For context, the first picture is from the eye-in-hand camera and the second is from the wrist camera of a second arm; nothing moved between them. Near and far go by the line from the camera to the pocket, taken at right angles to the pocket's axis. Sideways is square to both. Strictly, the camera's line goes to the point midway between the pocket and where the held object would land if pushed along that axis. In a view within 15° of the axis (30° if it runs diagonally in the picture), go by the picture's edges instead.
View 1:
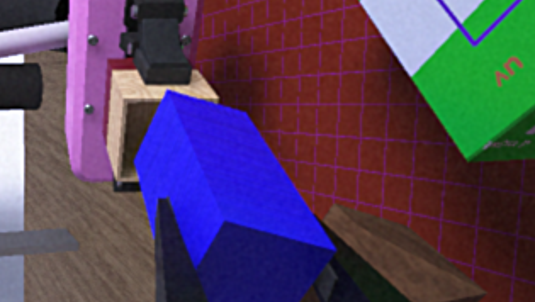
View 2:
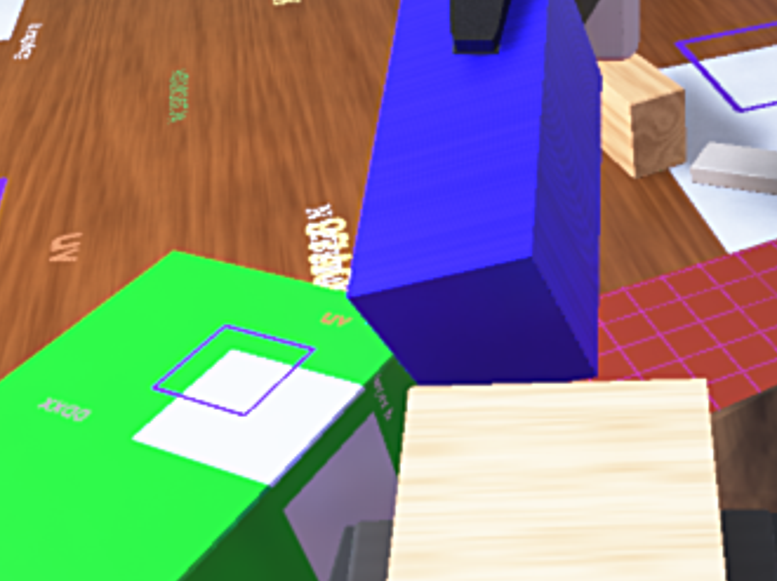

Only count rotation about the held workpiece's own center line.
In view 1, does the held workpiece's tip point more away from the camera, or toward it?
away
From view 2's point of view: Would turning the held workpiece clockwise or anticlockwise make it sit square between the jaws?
clockwise
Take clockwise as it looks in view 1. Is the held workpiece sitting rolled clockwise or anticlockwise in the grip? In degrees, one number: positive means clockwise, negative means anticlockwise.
17
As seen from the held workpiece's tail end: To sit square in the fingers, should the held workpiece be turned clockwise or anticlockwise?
anticlockwise
